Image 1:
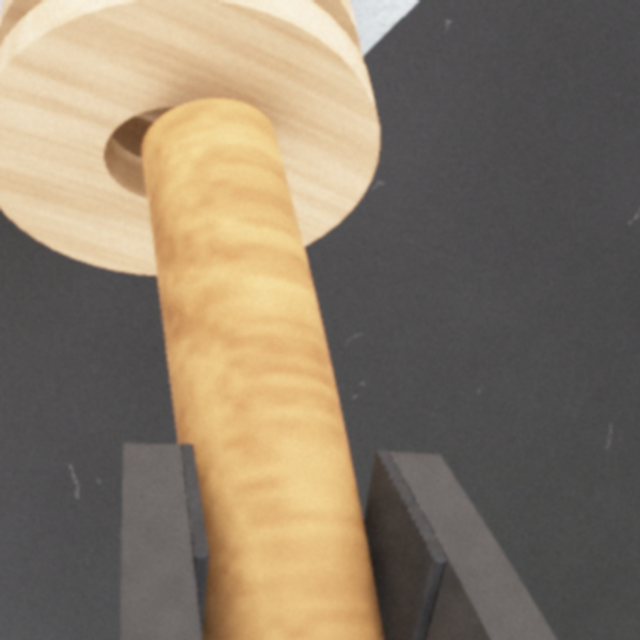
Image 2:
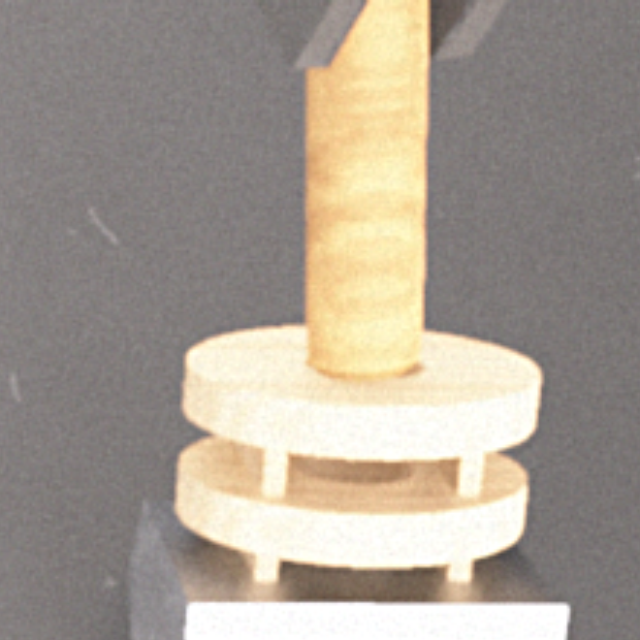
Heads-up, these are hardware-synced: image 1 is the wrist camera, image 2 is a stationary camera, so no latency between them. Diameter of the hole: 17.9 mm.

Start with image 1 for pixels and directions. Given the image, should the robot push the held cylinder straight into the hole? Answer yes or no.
No. Tilt the held cylinder's tail end 6° left, pivoting on its tip. Shift the held cylinder 4 mm left and 4 mm farther from the camera. Then guide it straight in.
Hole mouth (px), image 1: (173, 157)
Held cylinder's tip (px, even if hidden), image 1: (207, 136)
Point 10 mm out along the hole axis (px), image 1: (173, 214)
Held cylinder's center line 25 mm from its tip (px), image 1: (237, 295)
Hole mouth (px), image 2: (364, 364)
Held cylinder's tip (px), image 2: (363, 369)
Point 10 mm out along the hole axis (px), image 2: (371, 299)
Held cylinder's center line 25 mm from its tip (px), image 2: (365, 203)
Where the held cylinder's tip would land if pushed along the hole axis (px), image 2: (362, 374)
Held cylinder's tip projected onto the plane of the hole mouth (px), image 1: (207, 132)
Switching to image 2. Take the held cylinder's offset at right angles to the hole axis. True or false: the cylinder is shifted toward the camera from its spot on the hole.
True
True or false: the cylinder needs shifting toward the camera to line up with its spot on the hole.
False
